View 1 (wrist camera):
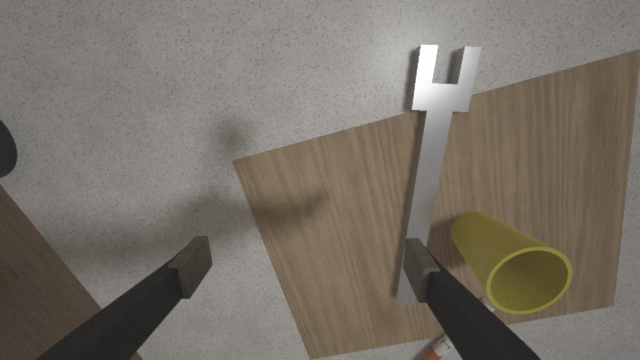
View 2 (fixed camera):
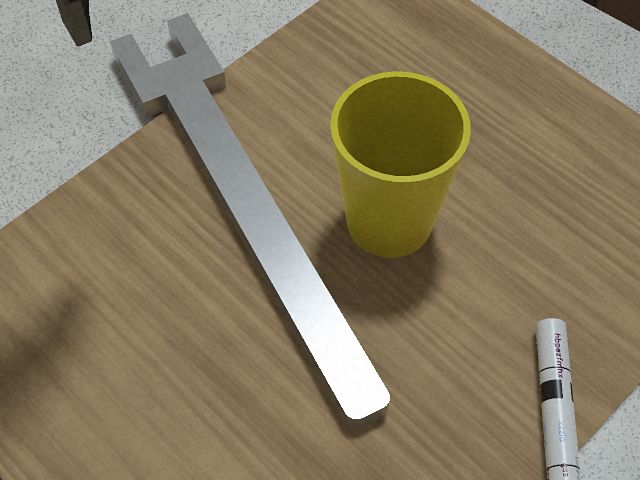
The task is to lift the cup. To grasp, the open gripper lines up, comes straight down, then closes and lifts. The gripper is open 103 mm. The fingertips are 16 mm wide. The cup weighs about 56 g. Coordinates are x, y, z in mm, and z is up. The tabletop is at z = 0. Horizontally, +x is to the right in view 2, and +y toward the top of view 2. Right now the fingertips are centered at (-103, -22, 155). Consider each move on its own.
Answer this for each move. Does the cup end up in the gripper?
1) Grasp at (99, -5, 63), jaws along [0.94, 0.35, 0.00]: Yes.
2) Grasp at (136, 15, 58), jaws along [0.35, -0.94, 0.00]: No.
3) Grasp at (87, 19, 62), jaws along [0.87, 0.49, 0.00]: Yes.
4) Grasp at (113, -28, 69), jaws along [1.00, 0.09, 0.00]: No.
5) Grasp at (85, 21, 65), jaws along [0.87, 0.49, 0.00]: Yes.
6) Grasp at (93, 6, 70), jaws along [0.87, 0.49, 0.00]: Yes.
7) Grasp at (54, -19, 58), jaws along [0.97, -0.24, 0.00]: No.
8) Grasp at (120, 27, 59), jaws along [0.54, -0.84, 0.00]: No.
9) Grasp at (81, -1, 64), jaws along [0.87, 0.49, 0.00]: Yes.
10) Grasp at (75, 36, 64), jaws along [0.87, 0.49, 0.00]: No.
